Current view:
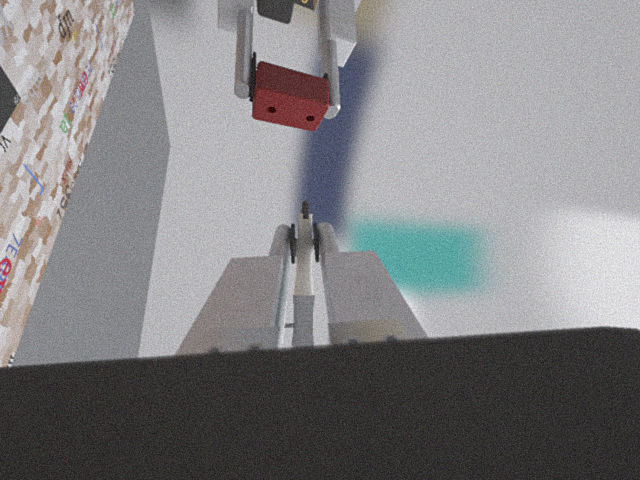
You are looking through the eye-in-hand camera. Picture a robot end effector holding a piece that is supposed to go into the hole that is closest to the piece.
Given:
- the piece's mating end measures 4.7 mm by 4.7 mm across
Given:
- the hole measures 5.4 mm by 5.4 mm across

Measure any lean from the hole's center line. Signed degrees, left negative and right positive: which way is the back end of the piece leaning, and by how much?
-2.0°
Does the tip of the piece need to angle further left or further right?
Further left
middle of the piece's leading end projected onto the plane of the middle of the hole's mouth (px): x=304, y=116
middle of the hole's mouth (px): x=310, y=118
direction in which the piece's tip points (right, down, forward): [0.01, -0.99, 0.11]
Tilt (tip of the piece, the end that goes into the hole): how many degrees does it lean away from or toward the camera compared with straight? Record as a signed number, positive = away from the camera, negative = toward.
-5.5°
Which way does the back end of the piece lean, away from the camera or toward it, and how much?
Away from the camera, 5.5 degrees.
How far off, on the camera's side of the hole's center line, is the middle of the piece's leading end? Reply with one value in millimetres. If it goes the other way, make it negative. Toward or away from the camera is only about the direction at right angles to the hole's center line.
+1.5
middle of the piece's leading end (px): x=305, y=201
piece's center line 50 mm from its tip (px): x=303, y=292
